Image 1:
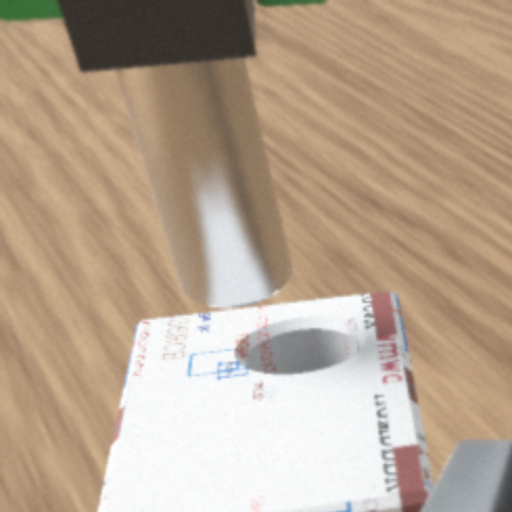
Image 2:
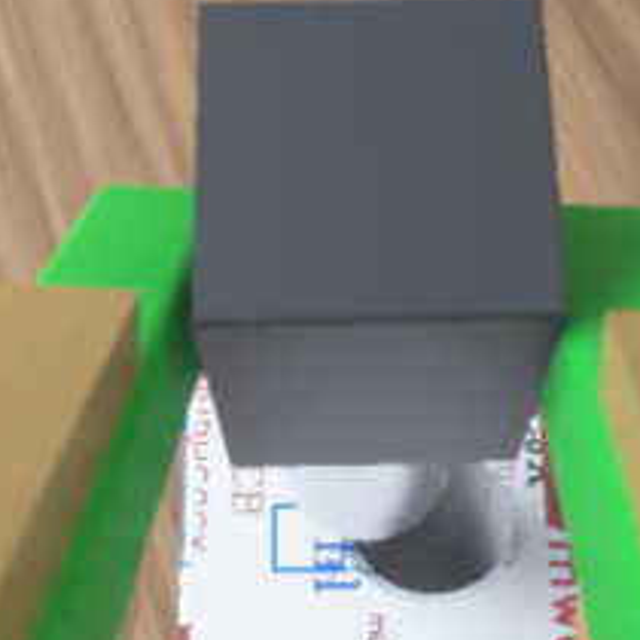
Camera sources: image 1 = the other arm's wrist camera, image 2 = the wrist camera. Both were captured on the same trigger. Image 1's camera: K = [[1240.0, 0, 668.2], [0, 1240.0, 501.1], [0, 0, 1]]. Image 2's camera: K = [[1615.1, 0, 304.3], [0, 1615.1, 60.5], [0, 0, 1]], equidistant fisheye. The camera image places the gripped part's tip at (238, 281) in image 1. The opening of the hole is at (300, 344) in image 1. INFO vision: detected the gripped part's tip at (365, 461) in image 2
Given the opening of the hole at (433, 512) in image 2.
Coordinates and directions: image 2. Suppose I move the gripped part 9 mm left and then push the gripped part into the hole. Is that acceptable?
Not yet. That move goes the wrong way. Tilt the gripped part's back end 9 degrees farther from the camera, pivoting on its tip. Move the gripped part 9 mm right. Then push it straight in.
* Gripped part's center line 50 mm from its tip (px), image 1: (169, 21)
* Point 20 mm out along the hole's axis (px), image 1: (281, 249)
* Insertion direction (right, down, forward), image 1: [0.01, 0.82, 0.57]
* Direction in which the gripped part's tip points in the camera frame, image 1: [-0.01, 0.73, 0.69]
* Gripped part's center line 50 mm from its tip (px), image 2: (370, 326)
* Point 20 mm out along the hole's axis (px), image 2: (442, 450)
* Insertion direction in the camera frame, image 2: [0.01, 0.62, 0.79]
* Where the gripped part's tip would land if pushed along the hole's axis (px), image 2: (363, 503)
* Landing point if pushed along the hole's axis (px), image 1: (253, 346)
